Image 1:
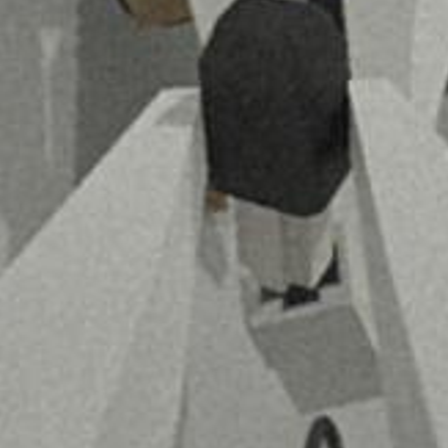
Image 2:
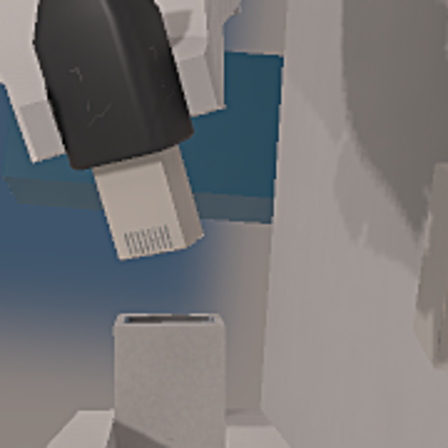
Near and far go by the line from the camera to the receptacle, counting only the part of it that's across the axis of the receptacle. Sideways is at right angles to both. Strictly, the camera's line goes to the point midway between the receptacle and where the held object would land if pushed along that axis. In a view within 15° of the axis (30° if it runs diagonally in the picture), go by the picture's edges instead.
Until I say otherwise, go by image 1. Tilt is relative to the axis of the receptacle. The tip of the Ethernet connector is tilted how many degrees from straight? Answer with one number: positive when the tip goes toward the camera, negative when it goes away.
+3°

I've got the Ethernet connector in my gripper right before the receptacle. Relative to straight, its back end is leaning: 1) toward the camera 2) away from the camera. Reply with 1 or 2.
2

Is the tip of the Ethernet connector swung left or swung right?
It's swung left.

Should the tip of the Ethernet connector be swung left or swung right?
It should be swung right.

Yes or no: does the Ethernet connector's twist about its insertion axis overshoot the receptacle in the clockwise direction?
Yes

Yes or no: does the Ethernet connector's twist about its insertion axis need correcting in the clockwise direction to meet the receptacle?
No

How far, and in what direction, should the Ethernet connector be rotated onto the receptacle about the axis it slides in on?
28 degrees counterclockwise

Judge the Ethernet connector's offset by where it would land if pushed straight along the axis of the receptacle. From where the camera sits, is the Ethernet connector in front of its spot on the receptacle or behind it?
in front
